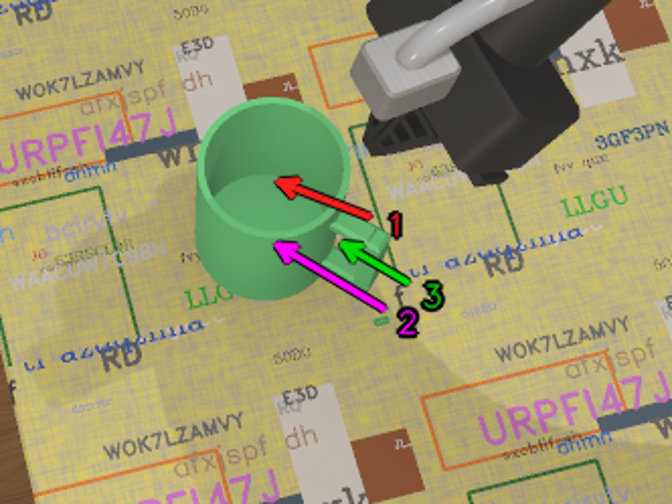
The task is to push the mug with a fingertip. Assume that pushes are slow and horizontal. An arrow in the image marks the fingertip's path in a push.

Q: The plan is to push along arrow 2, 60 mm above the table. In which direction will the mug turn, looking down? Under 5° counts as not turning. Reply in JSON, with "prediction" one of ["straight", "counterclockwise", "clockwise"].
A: {"prediction": "clockwise"}
